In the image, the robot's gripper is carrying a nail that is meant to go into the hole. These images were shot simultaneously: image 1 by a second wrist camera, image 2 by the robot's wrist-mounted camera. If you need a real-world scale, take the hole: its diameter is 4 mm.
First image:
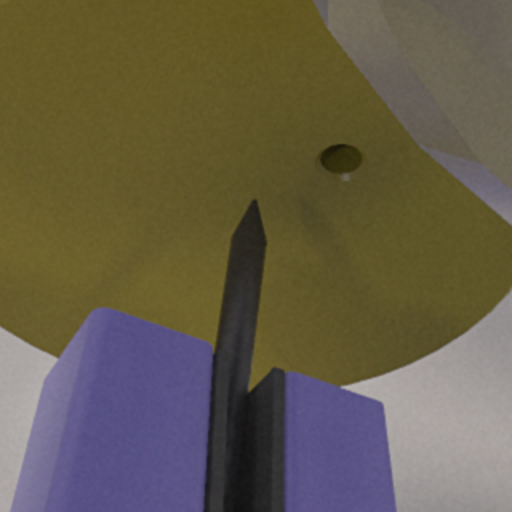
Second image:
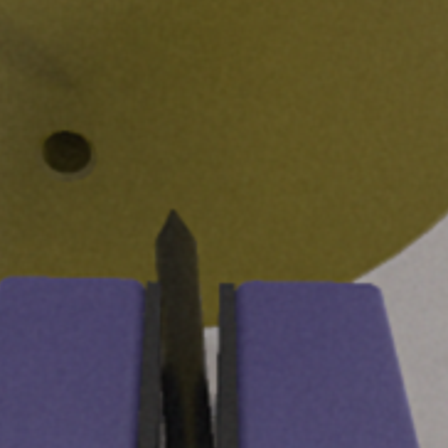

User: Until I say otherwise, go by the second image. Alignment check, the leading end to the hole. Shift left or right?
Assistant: left
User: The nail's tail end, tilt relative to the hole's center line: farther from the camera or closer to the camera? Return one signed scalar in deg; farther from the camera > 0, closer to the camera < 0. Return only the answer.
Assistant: -1
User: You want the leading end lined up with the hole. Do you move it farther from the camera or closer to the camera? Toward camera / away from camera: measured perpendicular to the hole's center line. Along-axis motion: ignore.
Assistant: farther
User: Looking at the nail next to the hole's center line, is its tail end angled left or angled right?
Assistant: right
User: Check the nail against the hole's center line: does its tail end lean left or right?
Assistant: right
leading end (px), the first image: (254, 200)
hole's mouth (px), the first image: (341, 162)
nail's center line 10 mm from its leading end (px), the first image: (242, 289)
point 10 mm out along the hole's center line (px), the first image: (341, 243)
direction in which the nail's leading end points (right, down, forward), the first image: [0.08, -0.82, 0.57]
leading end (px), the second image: (173, 211)
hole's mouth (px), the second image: (66, 155)
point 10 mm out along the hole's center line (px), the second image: (56, 223)
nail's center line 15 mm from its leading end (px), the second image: (181, 325)
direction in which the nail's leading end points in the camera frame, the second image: [-0.06, -0.59, 0.81]
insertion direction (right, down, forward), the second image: [-0.01, -0.60, 0.80]
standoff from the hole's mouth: 0.009 m
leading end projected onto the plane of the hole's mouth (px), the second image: (175, 152)
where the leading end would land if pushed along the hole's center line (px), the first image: (258, 130)
